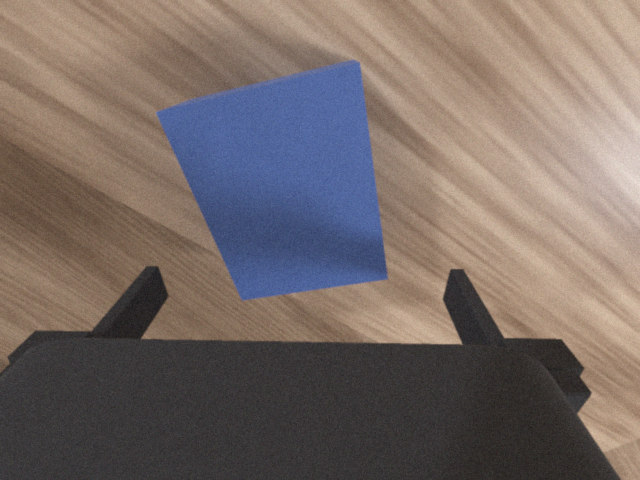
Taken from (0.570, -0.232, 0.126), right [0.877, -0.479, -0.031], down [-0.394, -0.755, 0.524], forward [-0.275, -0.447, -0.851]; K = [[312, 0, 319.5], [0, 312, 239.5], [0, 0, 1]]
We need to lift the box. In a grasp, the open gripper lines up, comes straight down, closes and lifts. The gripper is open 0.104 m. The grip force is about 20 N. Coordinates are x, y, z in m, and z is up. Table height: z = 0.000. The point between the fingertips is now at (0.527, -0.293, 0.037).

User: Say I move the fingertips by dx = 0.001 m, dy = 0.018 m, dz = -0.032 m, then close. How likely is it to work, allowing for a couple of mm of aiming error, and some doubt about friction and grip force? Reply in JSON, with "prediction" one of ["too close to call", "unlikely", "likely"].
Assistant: {"prediction": "likely"}
